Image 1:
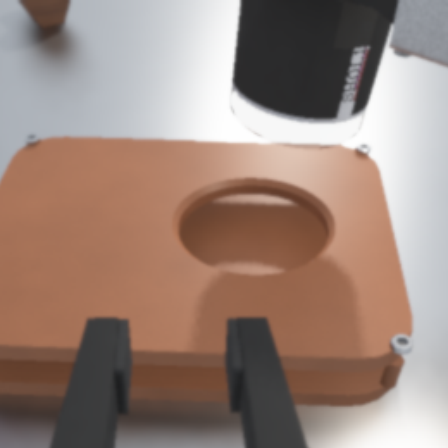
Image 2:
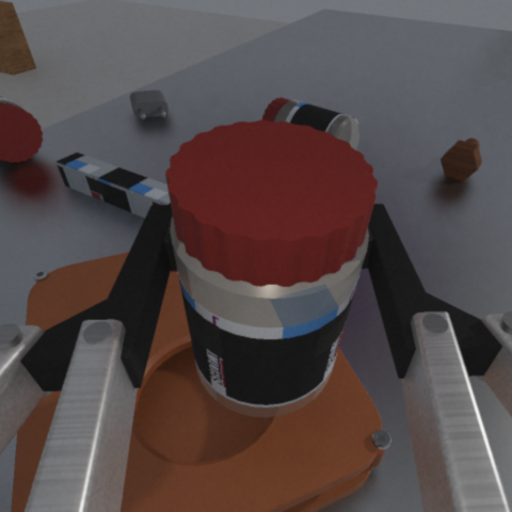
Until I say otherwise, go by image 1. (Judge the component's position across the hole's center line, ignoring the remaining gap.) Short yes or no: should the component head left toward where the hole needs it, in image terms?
Yes
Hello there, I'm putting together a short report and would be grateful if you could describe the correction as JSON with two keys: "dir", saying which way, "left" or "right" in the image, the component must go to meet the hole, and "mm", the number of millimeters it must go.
{"dir": "left", "mm": 11.5}
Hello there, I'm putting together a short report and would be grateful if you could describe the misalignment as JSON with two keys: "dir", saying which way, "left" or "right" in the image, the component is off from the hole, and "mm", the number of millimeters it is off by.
{"dir": "right", "mm": 11.5}
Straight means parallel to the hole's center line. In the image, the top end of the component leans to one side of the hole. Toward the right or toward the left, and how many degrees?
Toward the right, 6°
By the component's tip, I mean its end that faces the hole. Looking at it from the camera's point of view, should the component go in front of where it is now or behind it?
front
